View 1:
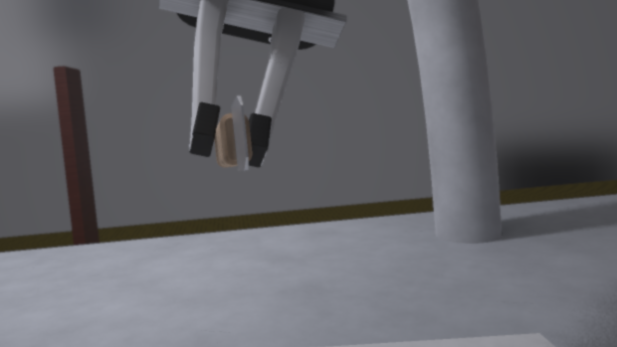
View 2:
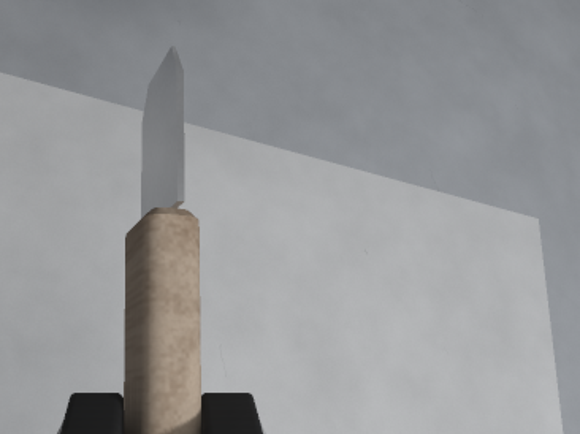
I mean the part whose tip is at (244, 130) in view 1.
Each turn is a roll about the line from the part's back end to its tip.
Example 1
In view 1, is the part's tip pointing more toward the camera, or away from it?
toward
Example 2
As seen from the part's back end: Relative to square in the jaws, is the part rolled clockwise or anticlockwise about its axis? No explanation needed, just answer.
clockwise
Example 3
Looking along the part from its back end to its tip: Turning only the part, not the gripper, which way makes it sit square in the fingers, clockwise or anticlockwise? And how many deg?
anticlockwise, 17°
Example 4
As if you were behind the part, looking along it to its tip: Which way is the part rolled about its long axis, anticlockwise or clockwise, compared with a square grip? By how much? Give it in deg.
clockwise, 17°
